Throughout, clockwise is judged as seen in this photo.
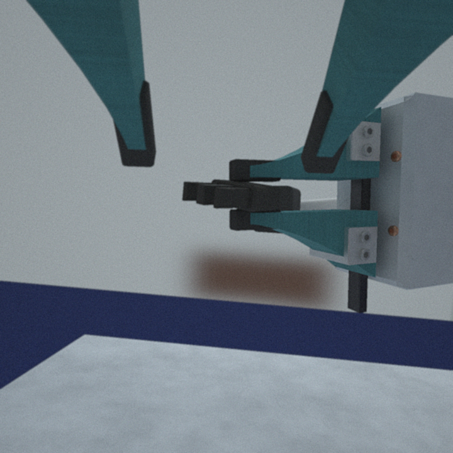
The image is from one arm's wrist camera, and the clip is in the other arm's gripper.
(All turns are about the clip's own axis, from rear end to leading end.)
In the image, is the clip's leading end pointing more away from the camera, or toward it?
toward

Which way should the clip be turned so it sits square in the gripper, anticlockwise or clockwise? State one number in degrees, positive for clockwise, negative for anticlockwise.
-9.4
